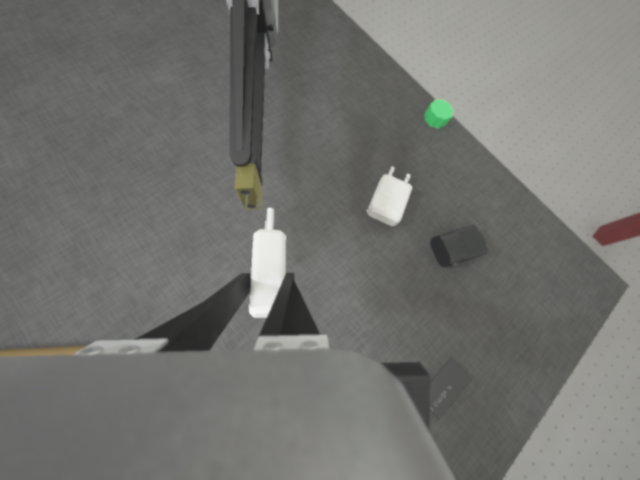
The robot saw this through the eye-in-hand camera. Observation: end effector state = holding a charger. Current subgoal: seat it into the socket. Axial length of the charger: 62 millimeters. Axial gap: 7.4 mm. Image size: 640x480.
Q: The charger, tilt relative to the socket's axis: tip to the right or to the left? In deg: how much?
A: 0 deg
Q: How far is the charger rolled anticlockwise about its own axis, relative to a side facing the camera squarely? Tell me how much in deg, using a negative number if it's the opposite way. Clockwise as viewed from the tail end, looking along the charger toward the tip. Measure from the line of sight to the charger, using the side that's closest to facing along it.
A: -3
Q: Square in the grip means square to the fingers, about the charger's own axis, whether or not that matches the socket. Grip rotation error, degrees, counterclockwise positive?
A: -12°
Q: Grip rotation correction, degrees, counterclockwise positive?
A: +12°
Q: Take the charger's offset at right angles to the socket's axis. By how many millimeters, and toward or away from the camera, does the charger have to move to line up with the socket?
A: 4.8 mm toward the camera.
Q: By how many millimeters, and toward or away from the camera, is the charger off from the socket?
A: 4.8 mm away from the camera.
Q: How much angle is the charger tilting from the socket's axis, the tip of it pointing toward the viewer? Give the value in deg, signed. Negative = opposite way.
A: 0
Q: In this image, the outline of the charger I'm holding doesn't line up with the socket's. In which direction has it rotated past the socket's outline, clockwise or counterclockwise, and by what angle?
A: Clockwise, 12°.
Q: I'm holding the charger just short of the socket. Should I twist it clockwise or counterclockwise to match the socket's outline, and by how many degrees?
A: Counterclockwise, 12 degrees.
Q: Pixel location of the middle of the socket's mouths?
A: (249, 199)
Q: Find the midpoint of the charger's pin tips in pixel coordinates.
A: (269, 215)
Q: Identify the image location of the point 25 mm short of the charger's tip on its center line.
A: (268, 252)
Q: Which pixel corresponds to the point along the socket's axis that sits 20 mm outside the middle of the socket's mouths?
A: (247, 229)
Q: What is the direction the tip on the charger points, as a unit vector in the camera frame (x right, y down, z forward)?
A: [-0.02, -0.94, 0.33]
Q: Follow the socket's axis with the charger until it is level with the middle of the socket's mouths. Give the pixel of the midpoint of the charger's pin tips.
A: (269, 204)
